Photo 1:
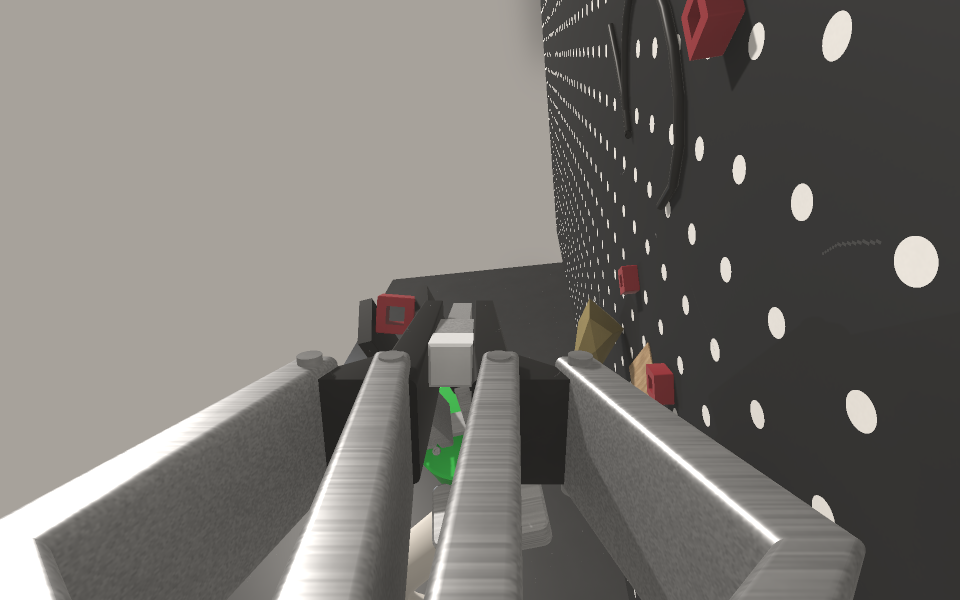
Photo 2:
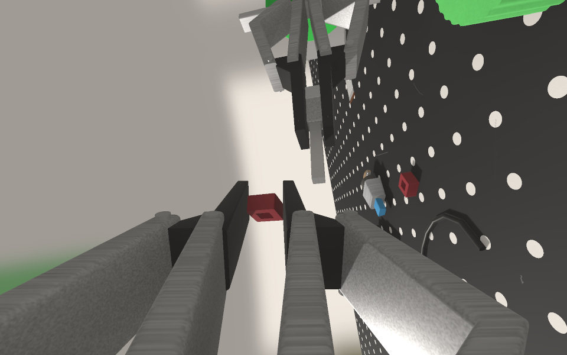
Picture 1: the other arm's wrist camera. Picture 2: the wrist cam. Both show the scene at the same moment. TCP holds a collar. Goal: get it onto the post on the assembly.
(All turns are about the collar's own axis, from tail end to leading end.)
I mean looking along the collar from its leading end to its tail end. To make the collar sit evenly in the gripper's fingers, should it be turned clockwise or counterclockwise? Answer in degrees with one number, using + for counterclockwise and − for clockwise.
19
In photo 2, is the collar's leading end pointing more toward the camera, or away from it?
away
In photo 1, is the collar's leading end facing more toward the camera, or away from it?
toward
